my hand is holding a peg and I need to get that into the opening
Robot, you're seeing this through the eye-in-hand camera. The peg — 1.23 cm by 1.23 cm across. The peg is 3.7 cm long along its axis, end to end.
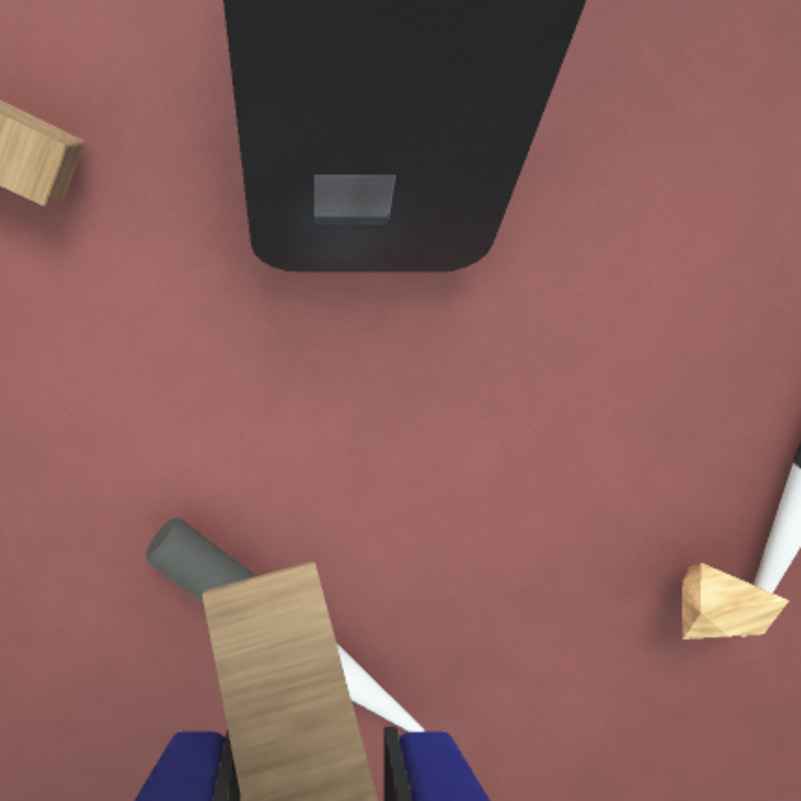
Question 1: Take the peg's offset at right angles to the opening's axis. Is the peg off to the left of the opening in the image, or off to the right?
It's off to the left.
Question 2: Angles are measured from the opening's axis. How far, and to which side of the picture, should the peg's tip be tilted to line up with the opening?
15° to the right
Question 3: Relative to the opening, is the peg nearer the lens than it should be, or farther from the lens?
Nearer
